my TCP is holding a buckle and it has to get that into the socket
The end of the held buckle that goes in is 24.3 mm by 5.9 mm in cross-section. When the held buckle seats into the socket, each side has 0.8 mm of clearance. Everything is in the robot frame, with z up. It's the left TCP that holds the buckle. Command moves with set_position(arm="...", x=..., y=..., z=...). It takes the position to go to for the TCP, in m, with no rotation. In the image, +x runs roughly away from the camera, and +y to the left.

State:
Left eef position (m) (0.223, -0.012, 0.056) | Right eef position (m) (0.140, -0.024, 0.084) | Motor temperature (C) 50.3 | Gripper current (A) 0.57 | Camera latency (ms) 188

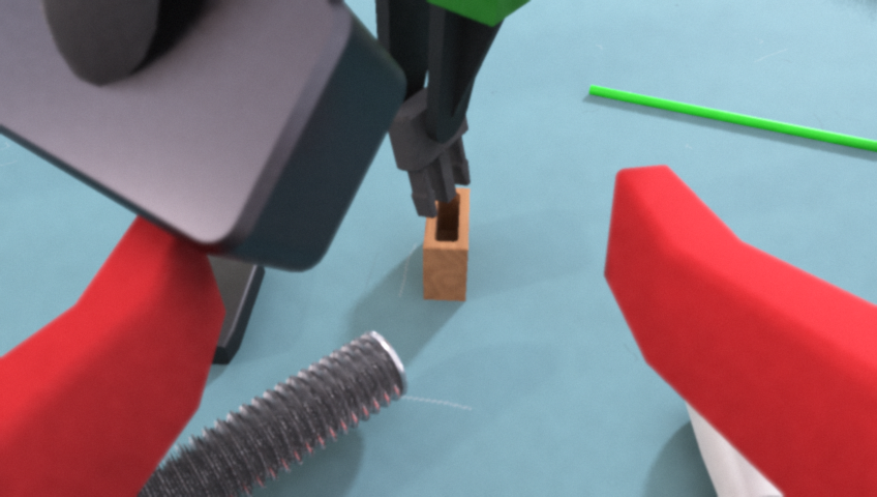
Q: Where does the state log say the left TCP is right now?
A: (0.223, -0.012, 0.056)
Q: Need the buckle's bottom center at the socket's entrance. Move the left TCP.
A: set_position(arm="left", x=0.228, y=-0.012, z=0.045)
